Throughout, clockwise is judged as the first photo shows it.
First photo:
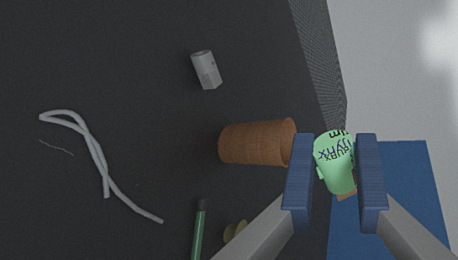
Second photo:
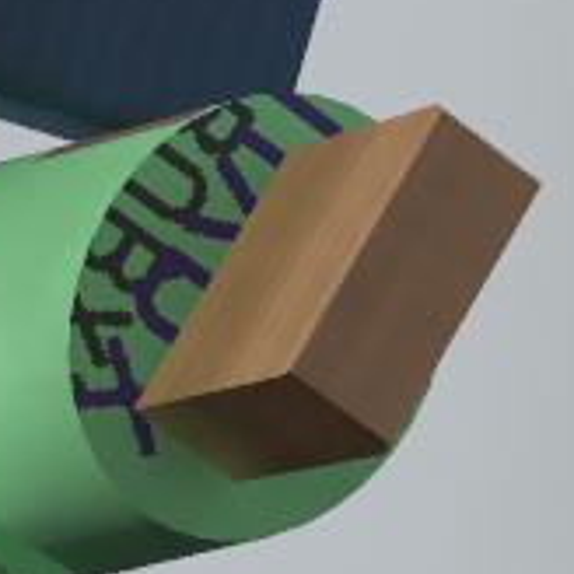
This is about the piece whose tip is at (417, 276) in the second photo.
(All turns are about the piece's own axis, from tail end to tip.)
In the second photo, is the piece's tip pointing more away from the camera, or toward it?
Toward
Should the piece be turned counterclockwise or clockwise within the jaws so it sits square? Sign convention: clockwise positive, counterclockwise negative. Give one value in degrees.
19
